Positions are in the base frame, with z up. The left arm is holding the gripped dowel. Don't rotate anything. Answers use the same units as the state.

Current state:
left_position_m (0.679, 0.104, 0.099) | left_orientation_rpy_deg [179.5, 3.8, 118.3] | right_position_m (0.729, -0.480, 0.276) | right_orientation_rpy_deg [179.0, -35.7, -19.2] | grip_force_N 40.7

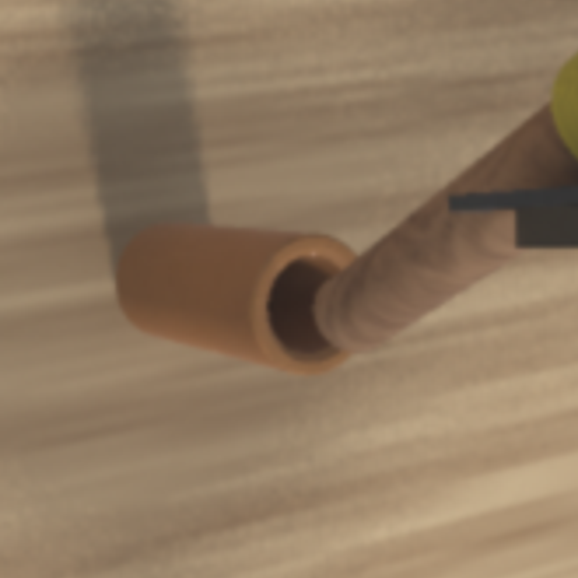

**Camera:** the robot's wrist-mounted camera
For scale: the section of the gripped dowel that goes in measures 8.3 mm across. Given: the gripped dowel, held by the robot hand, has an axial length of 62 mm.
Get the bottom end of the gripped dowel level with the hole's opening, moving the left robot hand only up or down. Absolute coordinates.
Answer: (0.679, 0.104, 0.091)

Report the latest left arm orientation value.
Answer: [179.5, 3.8, 118.3]

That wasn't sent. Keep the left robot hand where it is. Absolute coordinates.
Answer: (0.679, 0.104, 0.099)
